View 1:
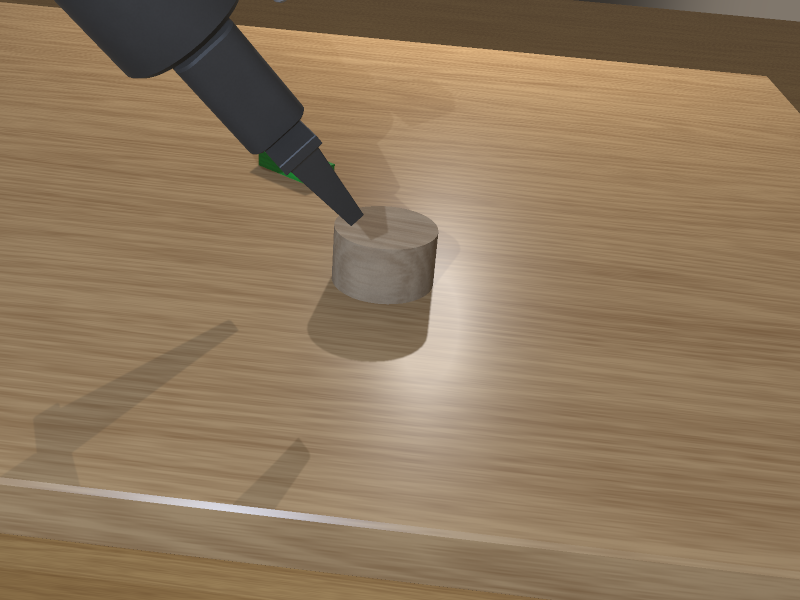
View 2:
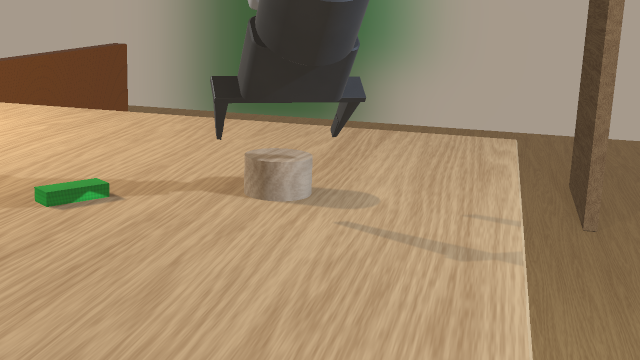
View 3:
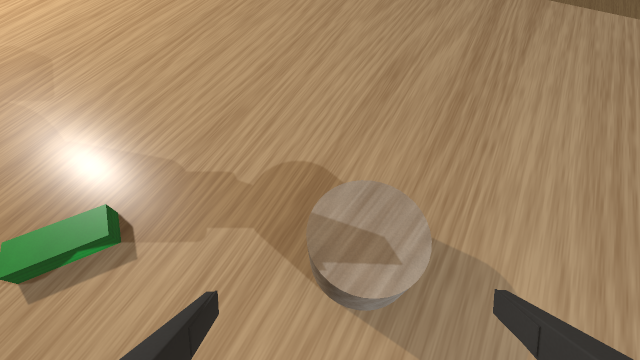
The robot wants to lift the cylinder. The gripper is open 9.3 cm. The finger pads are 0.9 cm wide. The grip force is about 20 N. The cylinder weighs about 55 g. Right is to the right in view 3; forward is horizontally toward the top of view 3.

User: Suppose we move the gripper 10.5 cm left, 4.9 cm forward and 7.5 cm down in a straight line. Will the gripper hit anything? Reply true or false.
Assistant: true
